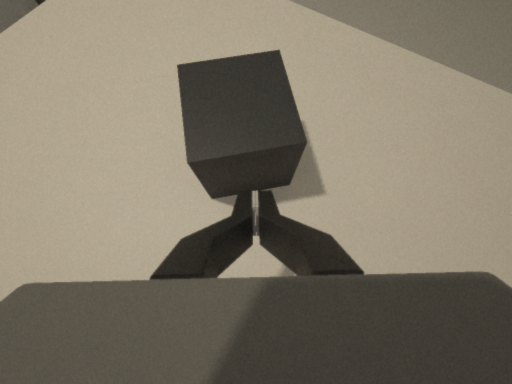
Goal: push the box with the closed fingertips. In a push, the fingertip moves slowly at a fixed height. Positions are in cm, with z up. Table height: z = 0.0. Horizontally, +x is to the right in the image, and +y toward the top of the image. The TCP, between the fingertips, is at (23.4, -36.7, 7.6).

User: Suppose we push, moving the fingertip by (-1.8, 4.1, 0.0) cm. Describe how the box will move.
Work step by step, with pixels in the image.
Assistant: The push goes from (255, 204) to (229, 146).
In the image, it goes mostly up.
The center of mass is at (241, 133). Projected to the push's height, it's at (238, 106).
The push's line passes left of the center of mass.
Pushing up, left of the center of mass, turns it clockwise.
Answer: It slides, and turns clockwise by about 10° (seen from above).
